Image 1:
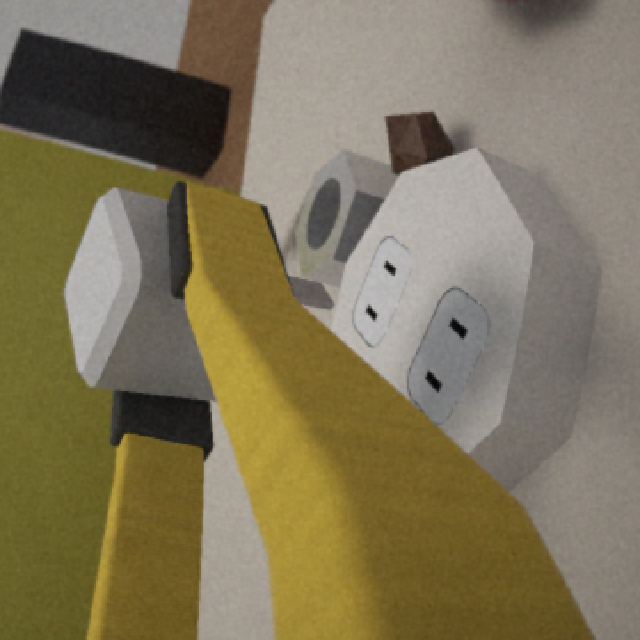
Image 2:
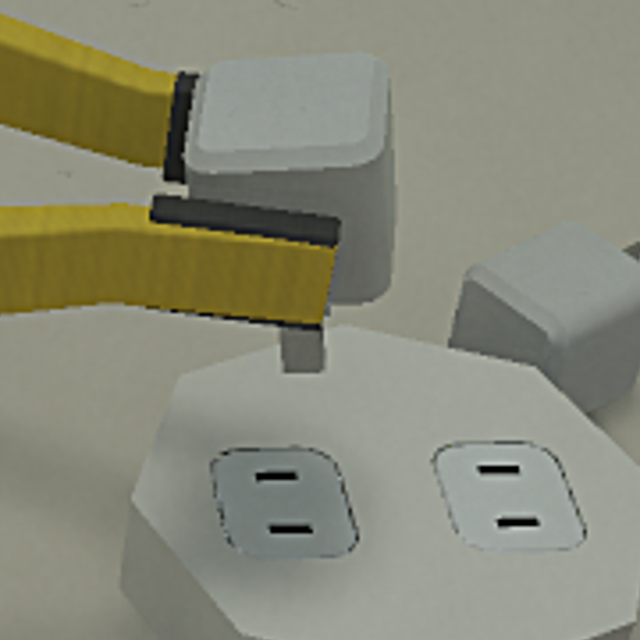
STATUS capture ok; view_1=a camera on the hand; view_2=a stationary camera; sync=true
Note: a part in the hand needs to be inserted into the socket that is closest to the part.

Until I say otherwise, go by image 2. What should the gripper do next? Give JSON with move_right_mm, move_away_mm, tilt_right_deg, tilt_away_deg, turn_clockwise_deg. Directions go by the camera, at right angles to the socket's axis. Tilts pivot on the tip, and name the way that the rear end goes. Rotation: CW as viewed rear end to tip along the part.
{"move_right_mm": 1.1, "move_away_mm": 0.4, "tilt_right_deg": 12, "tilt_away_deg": 5, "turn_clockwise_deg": -15}
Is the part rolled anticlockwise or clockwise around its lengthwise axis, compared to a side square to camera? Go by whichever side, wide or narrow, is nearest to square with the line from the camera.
Clockwise
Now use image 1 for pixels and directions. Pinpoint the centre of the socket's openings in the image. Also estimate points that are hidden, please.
x=445, y=355
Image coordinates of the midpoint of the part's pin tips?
x=311, y=322
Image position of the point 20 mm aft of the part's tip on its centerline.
x=220, y=306
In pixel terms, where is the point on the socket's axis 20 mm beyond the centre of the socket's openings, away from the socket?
x=366, y=334
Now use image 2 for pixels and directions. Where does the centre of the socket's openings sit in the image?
x=283, y=502
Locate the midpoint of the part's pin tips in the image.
x=307, y=343
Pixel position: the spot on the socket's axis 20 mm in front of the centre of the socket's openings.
x=302, y=407
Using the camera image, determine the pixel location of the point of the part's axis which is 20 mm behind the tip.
x=298, y=239
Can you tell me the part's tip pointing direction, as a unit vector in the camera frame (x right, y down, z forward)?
[0.20, 0.64, 0.74]
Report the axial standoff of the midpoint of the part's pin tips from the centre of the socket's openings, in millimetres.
32.8
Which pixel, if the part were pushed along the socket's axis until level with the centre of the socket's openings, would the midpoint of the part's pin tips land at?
x=276, y=502
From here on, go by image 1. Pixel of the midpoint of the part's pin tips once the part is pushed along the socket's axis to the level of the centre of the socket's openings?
x=448, y=357
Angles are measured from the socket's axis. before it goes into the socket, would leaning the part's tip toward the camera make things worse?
no
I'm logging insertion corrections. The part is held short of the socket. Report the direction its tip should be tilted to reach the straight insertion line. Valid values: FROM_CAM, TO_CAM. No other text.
TO_CAM
